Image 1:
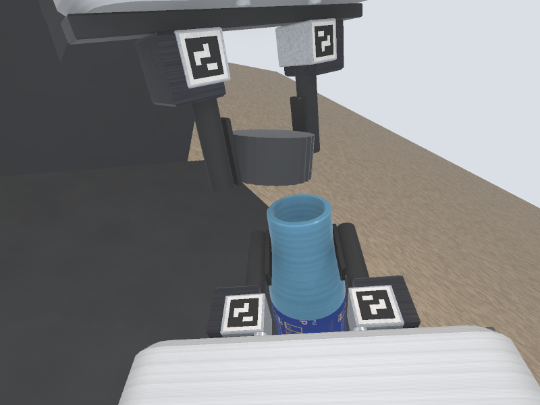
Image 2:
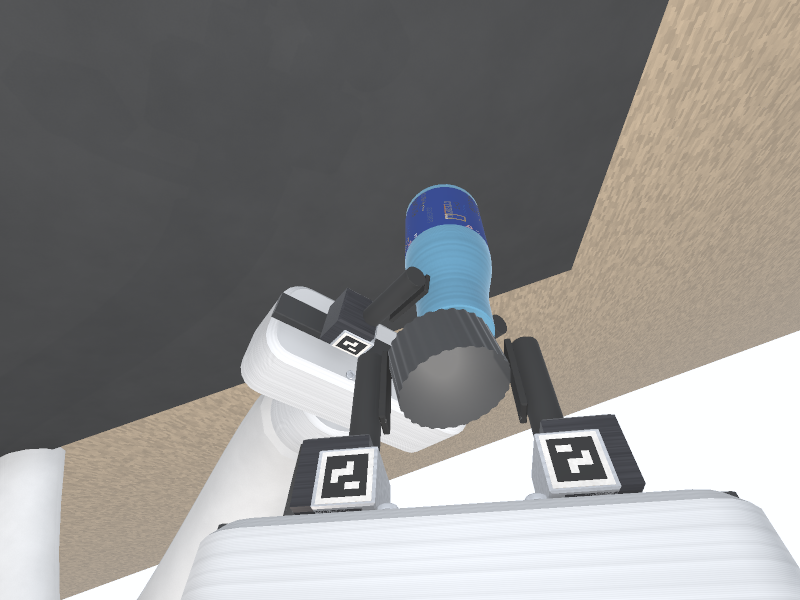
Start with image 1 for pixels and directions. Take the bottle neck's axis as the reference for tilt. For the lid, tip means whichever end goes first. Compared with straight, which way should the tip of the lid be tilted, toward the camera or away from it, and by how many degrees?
Away from the camera, 9°

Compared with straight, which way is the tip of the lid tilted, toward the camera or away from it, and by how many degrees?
Toward the camera, 9°

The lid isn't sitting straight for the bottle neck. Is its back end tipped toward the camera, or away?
Away

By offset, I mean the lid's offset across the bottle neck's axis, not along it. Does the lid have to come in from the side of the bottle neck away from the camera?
Yes

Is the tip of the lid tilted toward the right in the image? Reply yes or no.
no

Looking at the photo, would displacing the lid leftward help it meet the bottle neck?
No

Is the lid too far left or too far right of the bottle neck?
left
